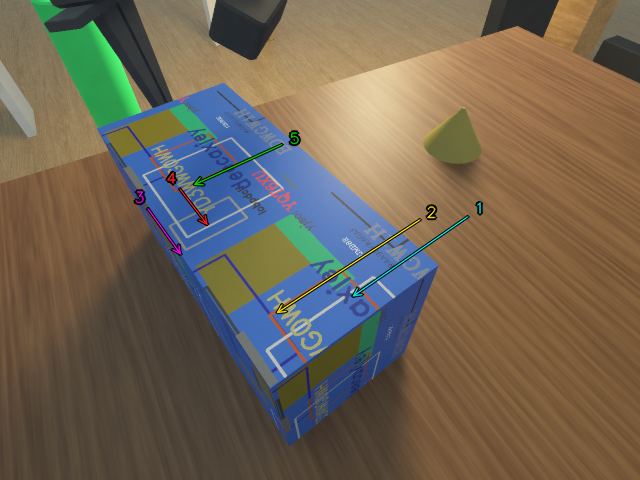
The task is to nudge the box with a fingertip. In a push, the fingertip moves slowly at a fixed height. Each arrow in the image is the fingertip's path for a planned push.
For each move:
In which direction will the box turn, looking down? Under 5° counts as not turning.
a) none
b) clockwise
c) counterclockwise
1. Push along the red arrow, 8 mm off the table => a
